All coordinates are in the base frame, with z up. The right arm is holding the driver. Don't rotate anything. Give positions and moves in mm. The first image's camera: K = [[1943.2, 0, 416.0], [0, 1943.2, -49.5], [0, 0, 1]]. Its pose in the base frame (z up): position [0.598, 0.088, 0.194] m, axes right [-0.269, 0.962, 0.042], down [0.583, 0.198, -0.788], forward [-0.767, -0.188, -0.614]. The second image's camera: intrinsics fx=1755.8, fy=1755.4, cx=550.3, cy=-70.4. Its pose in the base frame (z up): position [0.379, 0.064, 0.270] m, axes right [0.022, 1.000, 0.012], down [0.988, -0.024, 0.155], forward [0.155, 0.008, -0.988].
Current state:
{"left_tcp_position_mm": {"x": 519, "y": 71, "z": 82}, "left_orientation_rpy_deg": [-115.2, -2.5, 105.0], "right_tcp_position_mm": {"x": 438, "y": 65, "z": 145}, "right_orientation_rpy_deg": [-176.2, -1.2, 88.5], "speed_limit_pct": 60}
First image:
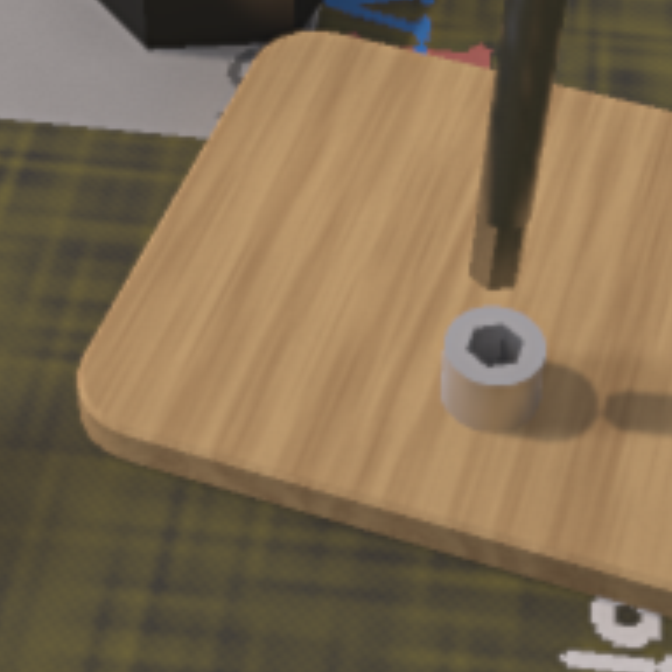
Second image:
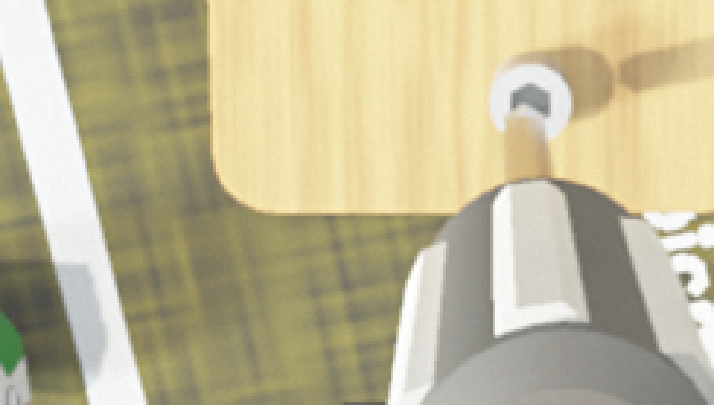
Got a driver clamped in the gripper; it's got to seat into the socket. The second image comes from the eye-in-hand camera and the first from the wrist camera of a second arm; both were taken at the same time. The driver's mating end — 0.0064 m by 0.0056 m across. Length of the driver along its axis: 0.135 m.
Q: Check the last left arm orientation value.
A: [-115.2, -2.5, 105.0]

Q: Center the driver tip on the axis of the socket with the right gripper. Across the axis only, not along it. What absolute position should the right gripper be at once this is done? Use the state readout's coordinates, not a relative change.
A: {"x": 438, "y": 66, "z": 145}

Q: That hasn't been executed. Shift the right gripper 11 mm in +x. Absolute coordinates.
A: {"x": 449, "y": 65, "z": 145}
